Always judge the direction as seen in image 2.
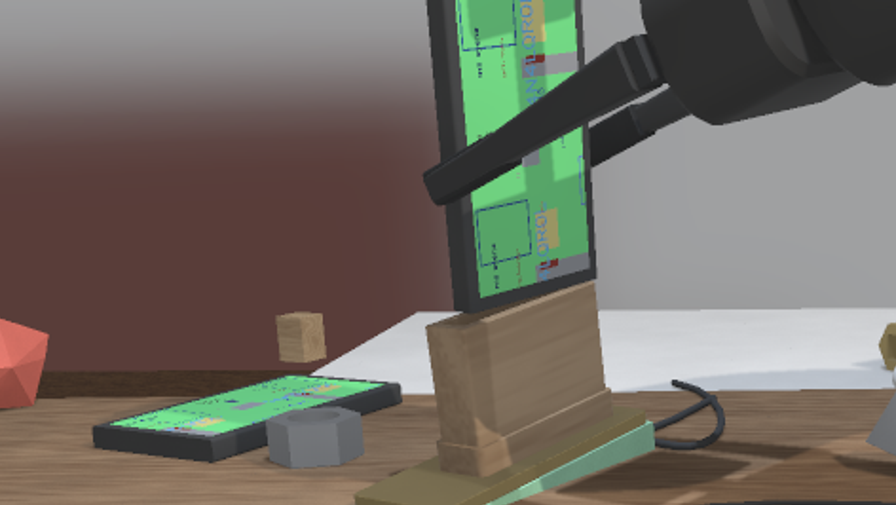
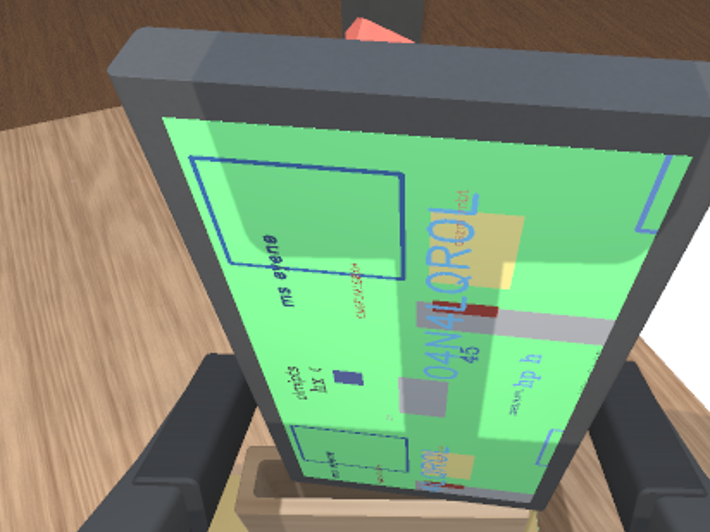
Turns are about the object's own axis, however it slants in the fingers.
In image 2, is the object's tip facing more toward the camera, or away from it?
away
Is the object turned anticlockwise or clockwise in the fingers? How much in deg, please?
clockwise, 5.7°
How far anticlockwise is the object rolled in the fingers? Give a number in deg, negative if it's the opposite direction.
-5.7
